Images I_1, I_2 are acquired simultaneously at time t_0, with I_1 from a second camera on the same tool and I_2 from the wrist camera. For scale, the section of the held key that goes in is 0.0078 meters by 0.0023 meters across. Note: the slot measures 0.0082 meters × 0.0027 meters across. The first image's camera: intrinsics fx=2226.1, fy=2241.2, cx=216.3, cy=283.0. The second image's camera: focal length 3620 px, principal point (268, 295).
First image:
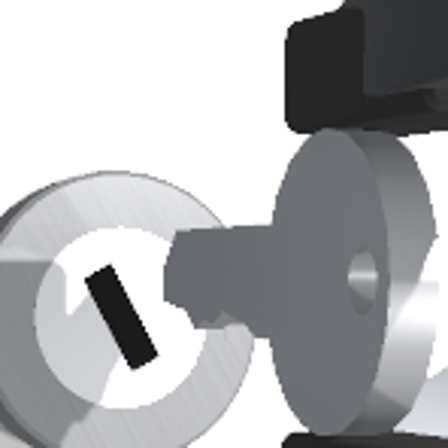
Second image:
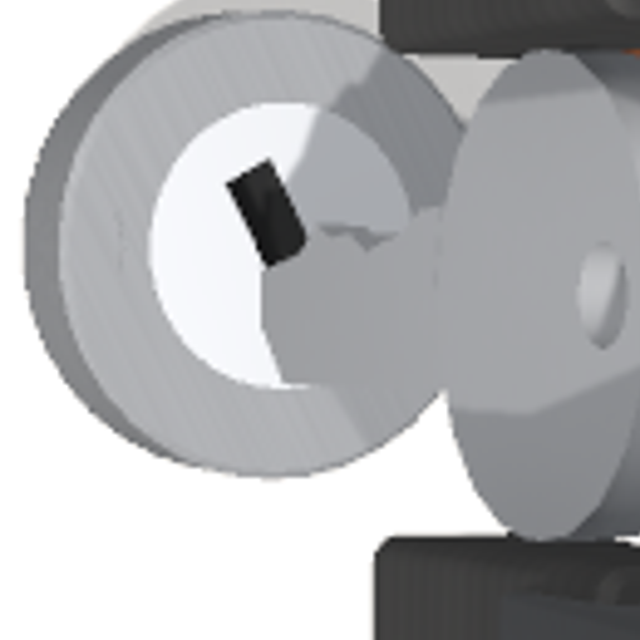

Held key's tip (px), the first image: (176, 284)
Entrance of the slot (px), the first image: (121, 317)
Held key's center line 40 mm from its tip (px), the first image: (413, 282)
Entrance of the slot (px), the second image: (283, 245)
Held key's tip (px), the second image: (283, 297)
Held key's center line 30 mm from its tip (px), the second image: (566, 295)
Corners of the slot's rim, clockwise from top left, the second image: (224, 183), (270, 157), (341, 307), (297, 333)
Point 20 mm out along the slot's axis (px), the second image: (462, 258)
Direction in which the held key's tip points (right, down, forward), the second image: [-0.36, 0.00, 0.93]
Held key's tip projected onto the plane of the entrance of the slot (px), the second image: (235, 292)
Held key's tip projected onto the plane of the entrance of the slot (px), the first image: (151, 287)
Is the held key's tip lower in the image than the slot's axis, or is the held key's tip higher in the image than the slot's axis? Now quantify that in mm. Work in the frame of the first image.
Higher, 2.0 mm
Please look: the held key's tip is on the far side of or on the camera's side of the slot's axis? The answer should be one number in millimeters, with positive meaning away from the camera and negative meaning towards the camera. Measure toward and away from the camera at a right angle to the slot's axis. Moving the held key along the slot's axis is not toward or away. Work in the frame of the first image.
2.7
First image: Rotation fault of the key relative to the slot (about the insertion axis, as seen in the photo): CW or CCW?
CW
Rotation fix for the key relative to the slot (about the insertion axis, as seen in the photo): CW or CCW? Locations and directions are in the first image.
CCW
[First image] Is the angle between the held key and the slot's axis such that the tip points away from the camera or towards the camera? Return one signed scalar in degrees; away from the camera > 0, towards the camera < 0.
-1
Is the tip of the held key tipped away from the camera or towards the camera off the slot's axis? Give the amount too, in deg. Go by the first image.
Towards, 1°
